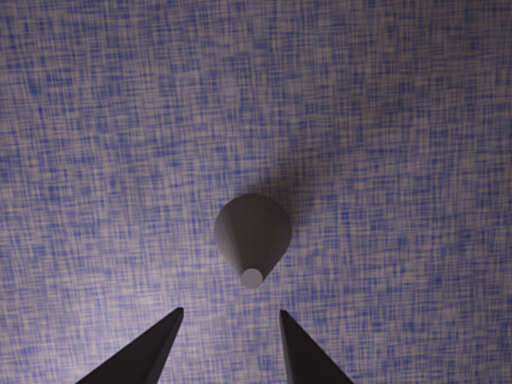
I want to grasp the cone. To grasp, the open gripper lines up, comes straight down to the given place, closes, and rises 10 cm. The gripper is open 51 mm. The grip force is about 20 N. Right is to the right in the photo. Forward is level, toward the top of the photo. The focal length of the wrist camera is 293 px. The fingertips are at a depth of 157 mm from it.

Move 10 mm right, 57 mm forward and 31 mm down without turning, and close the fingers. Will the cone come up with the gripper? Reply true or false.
false

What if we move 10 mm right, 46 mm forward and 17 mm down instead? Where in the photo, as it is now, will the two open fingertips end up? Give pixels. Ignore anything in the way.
(205, 221) and (294, 224)

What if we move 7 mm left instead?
(170, 312) and (265, 314)
